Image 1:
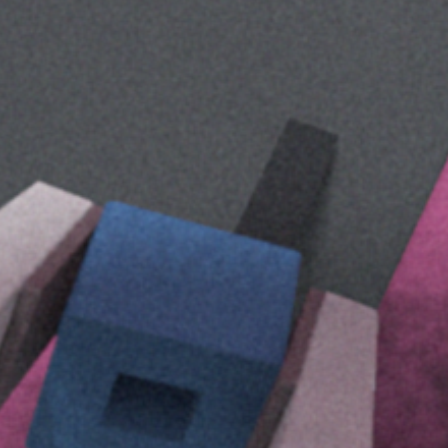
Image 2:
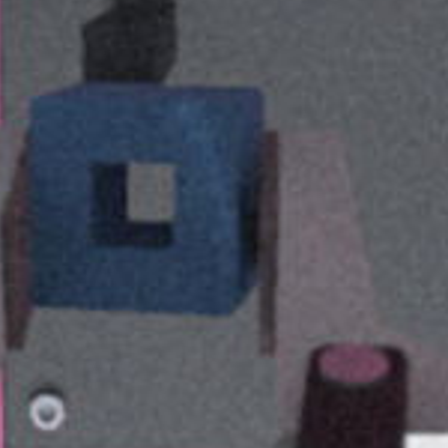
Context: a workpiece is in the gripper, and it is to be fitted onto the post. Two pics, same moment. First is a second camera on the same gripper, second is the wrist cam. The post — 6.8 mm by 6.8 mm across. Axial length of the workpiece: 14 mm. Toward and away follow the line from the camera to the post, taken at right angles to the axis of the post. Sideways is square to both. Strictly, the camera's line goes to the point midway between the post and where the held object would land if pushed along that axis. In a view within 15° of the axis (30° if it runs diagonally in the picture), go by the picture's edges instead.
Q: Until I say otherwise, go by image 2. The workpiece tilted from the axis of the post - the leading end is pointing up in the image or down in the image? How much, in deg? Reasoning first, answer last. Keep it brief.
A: Leading end at [166, 182]
10 mm back along its center line: [142, 198]
If it were straight, that would be at [159, 200]
The difference has a component of 1.6 px up in the image
At about 11.54 px/mm, that's 1.6 / 11.54 = 0.1 mm
Its tail end leans asin(0.1 / 10) = 1° that way, so its leading end points down in the image
Final answer: Down, 1°
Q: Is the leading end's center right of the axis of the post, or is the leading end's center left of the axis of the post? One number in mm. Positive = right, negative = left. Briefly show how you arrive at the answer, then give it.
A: Leading end at [166, 182], post at [117, 61]
Gap along the axis ≈ 3.1 mm
Pushed straight on, it lands at [168, 177]
Its miss has a component of 51.0 px right
Scale that way ≈ 10.67 px/mm
Offset = 51.0 / 10.67 = 4.8 mm
Final answer: 4.8
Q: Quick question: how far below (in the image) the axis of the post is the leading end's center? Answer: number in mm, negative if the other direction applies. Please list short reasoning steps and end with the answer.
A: Leading end at [166, 182], post at [117, 61]
Gap along the axis ≈ 3.1 mm
Pushed straight on, it lands at [168, 177]
Its miss has a component of 115.3 px down in the image
Scale that way ≈ 10.65 px/mm
Offset = 115.3 / 10.65 = 10.8 mm
Final answer: 10.8
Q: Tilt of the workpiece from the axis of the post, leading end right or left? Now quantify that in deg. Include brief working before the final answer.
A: Leading end at [166, 182]
10 mm back along its center line: [142, 198]
If it were straight, that would be at [159, 200]
The difference has a component of 17.0 px left
At about 11.58 px/mm, that's 17.0 / 11.58 = 1.5 mm
Its tail end leans asin(1.5 / 10) = 9° that way, so its leading end points right
Final answer: Right, 9°
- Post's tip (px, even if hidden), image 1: [212, 360]
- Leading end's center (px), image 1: [182, 291]
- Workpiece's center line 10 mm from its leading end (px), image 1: [160, 372]
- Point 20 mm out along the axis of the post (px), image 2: [95, 82]
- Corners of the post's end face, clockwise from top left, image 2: [81, 25], [153, 25], [154, 97], [81, 97]
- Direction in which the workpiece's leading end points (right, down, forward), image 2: [0.17, -0.02, 0.98]
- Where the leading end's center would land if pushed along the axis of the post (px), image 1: [193, 269]
